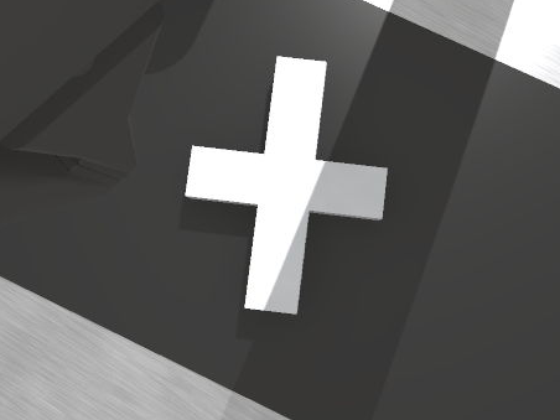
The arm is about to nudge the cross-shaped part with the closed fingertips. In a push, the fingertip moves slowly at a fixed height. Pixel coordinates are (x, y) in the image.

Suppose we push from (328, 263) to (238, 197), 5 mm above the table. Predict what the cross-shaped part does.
It slides, and turns clockwise by about 40° (seen from above).
